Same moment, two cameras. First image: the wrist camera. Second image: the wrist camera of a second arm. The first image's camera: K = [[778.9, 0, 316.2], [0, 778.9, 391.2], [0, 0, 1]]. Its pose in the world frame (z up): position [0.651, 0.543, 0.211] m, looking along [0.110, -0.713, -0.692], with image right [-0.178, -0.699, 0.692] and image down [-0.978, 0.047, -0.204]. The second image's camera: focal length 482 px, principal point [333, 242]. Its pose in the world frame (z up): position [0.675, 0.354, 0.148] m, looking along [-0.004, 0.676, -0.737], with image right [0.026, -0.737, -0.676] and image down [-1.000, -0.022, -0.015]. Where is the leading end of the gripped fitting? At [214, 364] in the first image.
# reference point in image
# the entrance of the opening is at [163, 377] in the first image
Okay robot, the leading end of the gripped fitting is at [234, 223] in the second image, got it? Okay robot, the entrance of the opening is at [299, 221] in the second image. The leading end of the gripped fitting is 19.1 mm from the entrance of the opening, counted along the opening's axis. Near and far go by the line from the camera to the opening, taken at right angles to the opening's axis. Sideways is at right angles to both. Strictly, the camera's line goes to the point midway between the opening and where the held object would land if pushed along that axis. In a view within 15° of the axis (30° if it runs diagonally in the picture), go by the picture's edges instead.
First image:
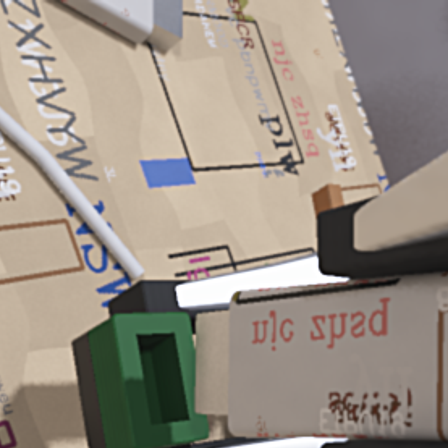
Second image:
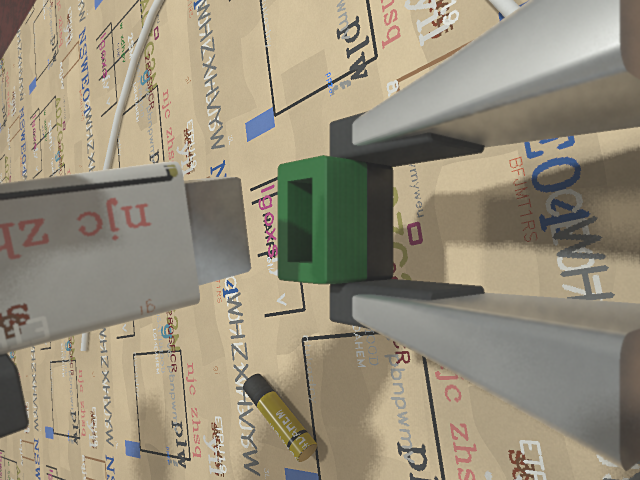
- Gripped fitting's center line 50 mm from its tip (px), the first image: [386, 359]
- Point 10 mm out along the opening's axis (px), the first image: [185, 368]
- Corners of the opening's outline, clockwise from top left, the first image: [135, 334], [174, 332], [189, 420], [151, 425]
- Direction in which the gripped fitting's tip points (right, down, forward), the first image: [-0.65, -0.01, 0.76]
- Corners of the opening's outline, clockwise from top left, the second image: [287, 181], [312, 177], [312, 263], [287, 262]
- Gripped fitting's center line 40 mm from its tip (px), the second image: [24, 264]
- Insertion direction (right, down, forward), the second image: [0.74, 0.00, 0.67]
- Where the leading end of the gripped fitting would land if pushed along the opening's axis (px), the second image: [303, 225]
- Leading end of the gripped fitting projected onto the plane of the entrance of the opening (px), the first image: [170, 381]

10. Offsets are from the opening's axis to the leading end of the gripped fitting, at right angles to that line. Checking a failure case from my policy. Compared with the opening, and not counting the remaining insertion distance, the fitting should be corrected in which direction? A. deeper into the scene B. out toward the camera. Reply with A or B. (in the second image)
A

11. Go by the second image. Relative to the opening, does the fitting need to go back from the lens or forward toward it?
Back from the lens, 2 mm.

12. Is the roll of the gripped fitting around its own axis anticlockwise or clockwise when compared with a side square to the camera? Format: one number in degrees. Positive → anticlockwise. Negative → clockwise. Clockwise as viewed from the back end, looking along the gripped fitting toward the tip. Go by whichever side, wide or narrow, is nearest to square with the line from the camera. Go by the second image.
-9

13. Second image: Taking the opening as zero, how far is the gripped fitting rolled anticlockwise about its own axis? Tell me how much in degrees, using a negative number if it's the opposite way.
-5

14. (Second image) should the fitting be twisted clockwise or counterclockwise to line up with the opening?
counterclockwise

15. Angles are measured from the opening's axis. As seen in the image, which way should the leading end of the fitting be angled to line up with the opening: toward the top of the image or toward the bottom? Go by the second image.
bottom

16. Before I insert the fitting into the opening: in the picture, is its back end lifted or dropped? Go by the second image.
Dropped
